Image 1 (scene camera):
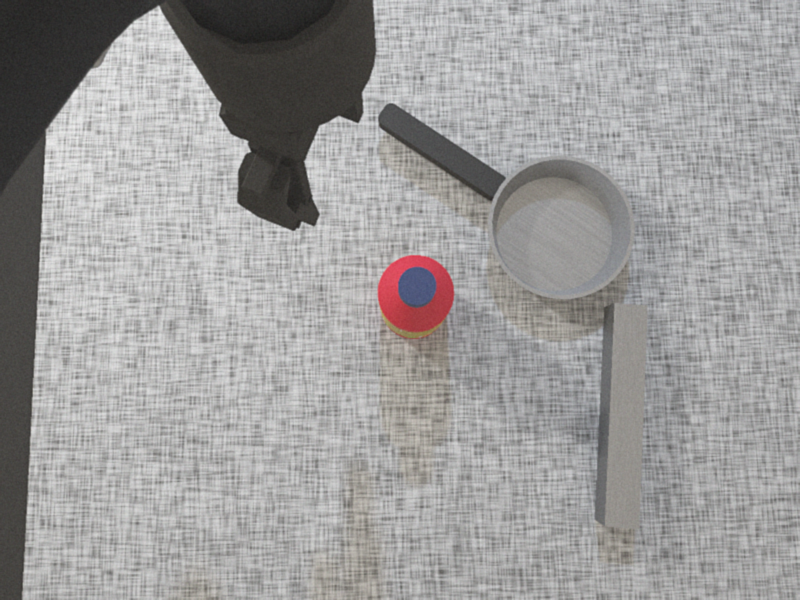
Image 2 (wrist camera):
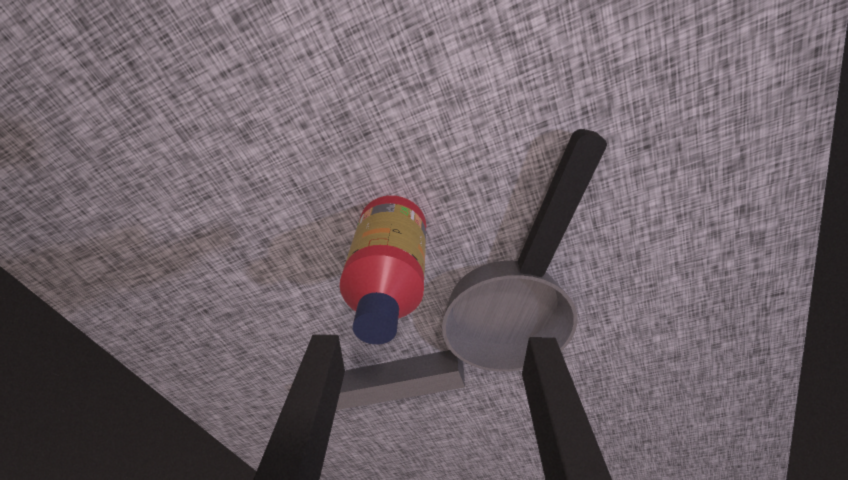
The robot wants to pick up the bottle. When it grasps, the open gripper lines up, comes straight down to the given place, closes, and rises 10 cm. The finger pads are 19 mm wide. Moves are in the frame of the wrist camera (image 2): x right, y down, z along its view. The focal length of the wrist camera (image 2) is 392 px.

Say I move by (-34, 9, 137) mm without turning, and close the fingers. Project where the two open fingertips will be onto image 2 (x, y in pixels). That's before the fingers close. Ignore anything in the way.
(334, 309) and (423, 310)

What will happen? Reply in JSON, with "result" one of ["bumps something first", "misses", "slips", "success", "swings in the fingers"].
{"result": "success"}

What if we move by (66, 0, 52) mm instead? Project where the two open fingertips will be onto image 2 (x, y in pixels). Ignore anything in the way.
(505, 322) and (638, 324)

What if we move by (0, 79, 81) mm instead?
(373, 456) and (486, 458)
